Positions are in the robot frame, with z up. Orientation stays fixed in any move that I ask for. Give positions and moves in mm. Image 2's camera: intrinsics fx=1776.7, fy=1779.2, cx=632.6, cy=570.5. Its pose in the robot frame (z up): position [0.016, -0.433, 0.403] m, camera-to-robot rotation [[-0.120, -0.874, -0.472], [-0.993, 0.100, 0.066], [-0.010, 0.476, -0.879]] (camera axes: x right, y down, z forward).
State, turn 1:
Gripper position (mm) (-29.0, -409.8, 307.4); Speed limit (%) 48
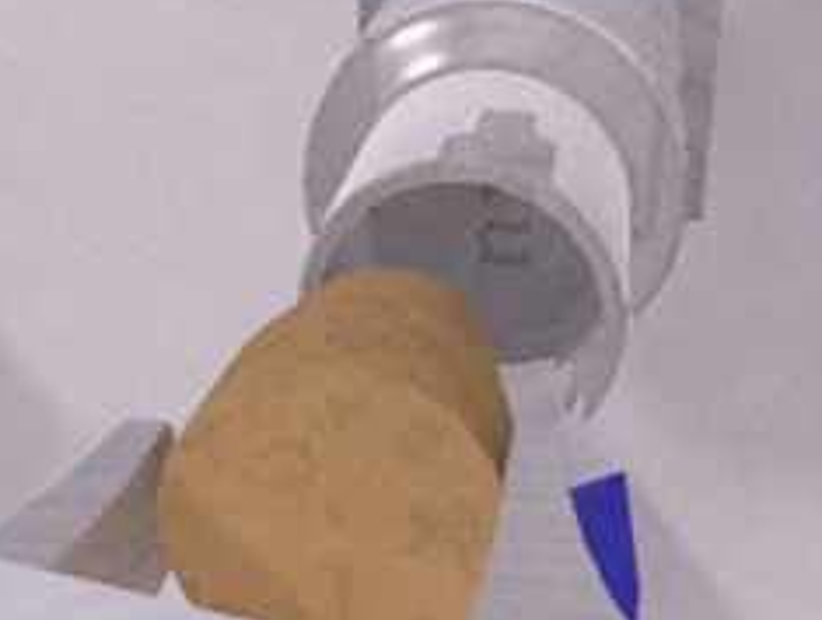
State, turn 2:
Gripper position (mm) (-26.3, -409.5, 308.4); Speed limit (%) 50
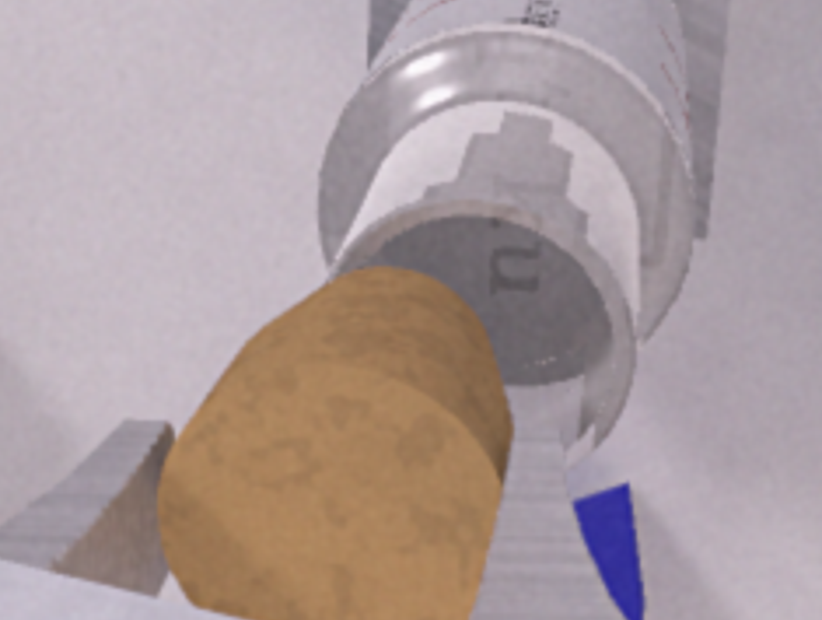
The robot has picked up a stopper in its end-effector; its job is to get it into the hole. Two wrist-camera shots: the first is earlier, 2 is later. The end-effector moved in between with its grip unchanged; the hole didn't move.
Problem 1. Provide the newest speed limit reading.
50%

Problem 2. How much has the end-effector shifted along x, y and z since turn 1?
(2.7, 0.3, 1.0)

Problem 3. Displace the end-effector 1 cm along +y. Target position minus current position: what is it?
(0.0, 10.0, 0.0)
